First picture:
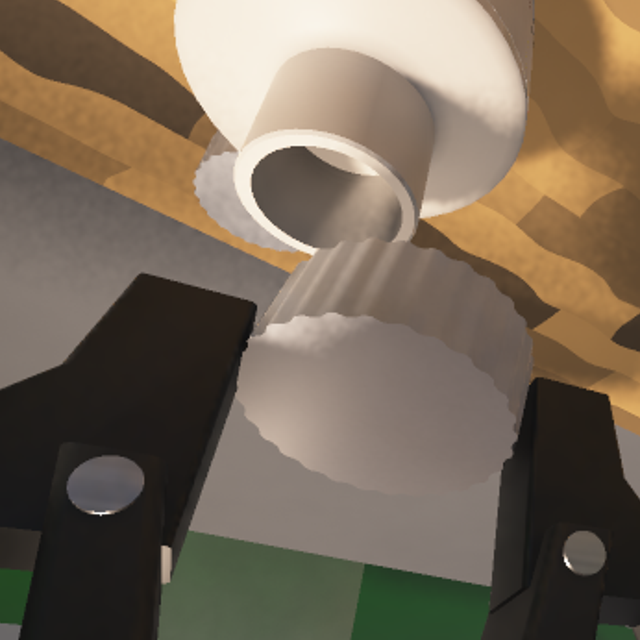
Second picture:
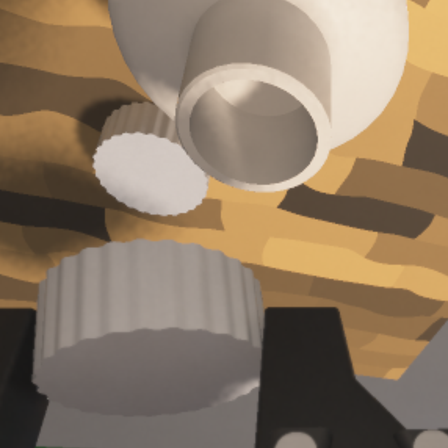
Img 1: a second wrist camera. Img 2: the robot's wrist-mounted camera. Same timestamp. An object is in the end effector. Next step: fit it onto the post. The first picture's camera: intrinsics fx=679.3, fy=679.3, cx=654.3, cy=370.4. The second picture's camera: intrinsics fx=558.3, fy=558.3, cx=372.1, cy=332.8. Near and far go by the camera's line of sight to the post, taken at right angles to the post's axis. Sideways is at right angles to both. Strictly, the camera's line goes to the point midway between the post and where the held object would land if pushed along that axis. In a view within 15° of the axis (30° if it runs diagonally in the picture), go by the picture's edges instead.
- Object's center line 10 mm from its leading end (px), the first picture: [386, 403]

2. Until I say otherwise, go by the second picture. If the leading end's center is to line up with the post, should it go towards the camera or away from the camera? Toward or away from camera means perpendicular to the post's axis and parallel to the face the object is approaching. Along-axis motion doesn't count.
Towards

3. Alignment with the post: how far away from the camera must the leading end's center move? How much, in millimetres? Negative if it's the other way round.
-11
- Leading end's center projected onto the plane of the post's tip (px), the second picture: [181, 175]
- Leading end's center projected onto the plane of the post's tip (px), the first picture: [437, 197]
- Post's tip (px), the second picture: [254, 137]
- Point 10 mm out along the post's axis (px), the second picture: [250, 182]
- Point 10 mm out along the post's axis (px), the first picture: [313, 255]
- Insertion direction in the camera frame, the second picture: [-0.04, -0.85, 0.53]

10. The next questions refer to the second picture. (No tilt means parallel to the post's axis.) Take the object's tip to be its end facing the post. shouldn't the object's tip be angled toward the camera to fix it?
no
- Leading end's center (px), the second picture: [157, 300]
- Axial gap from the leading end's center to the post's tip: 25 mm
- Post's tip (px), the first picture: [329, 204]
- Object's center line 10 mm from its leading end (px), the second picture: [159, 364]
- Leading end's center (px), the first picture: [411, 341]

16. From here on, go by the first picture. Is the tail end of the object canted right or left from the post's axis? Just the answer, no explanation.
Left

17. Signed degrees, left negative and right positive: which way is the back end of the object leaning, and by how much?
-9°
